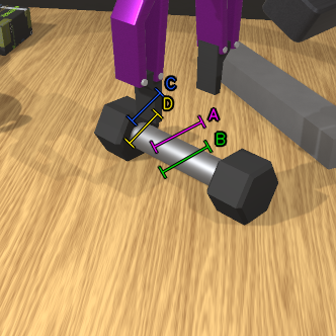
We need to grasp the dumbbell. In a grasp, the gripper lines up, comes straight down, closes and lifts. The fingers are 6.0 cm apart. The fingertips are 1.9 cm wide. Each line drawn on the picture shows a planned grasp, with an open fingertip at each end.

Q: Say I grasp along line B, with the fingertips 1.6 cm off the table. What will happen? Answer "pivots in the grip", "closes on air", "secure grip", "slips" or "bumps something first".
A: secure grip
